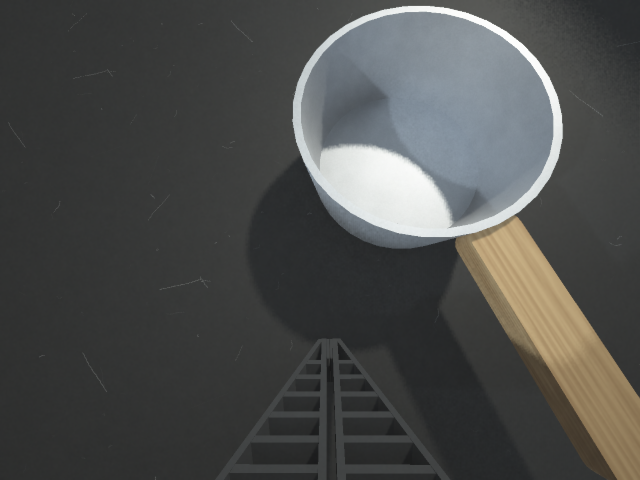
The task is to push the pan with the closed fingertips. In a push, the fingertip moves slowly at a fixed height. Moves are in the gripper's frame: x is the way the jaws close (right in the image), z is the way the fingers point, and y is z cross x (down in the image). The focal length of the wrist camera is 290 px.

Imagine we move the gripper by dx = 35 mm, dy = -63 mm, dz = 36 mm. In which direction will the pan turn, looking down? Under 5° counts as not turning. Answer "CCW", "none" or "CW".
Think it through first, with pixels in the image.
The push goes from (329, 350) to (390, 209).
In the image, it goes mostly up.
The center of mass is at (412, 160). Projected to the push's height, it's at (406, 171).
The push's line passes through the center of mass.
Pushing up, through the center of mass, slides it with almost no turn.
Answer: none

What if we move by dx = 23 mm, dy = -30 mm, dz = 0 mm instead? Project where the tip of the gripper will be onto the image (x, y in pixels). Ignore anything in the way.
(378, 294)

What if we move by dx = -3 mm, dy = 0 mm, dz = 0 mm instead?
(323, 350)
